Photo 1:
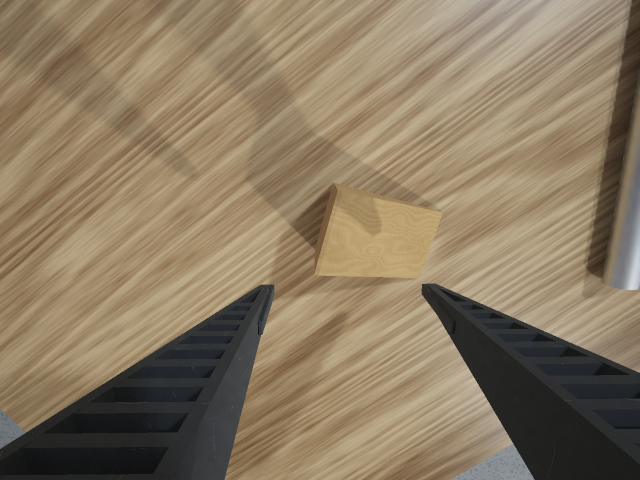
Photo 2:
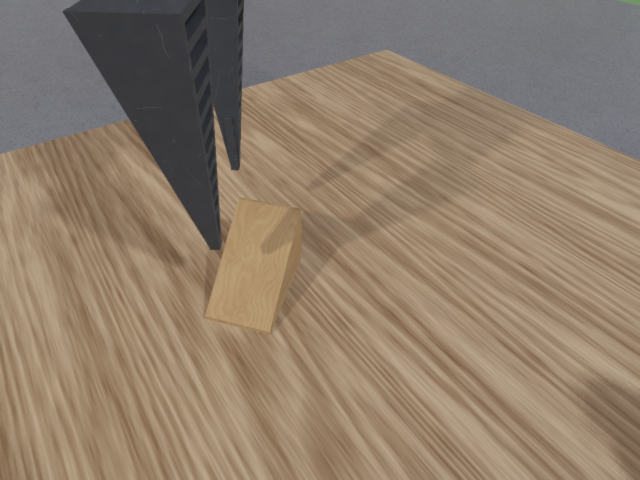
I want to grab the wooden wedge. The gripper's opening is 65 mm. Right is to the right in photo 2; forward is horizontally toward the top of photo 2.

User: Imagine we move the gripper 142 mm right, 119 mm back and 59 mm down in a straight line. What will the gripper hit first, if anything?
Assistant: The wooden wedge
